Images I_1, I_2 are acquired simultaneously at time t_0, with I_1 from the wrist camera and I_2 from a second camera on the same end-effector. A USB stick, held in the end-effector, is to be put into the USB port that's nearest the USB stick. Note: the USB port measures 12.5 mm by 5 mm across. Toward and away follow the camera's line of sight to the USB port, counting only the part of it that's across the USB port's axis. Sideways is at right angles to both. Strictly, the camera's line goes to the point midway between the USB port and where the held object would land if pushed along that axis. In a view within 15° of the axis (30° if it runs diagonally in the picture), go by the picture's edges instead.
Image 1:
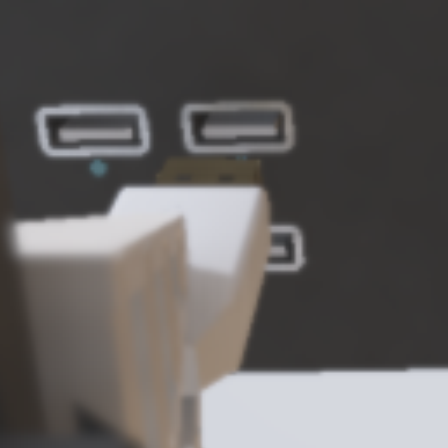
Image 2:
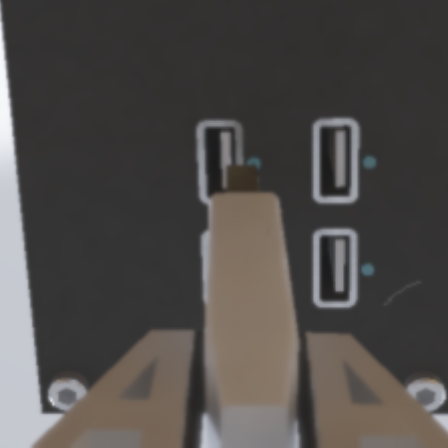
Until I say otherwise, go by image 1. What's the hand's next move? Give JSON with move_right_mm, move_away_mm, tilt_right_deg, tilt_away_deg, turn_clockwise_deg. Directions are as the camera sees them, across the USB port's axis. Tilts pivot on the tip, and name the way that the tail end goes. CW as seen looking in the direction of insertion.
{"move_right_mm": 0.5, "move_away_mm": -4.0, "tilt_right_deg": 0, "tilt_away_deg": -2, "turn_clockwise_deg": -1}

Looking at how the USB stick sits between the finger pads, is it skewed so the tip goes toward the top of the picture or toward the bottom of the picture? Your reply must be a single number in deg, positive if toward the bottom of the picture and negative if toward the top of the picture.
-2
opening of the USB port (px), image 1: (238, 127)
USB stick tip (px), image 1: (214, 173)
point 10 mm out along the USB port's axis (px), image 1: (225, 157)
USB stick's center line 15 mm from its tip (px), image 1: (192, 231)
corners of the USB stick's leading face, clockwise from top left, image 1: (166, 157), (260, 158), (262, 189), (169, 189)
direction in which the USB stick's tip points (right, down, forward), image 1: [0.01, -0.44, 0.90]
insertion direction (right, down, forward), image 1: [0.00, -0.40, 0.91]
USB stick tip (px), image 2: (241, 199)
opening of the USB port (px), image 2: (220, 162)
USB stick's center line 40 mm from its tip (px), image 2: (252, 433)
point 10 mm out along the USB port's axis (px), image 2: (217, 196)
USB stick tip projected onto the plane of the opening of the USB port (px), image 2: (242, 175)
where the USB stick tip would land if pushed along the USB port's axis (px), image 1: (224, 151)
